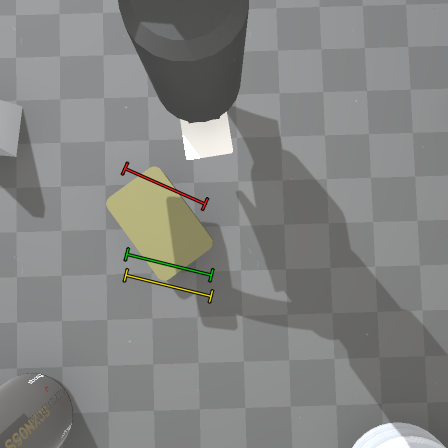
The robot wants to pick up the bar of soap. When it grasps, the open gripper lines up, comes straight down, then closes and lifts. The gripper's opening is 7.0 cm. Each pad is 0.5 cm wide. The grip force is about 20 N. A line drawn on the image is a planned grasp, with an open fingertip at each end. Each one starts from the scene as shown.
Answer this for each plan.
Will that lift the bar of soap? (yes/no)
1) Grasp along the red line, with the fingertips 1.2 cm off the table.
no
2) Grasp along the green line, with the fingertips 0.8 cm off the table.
no
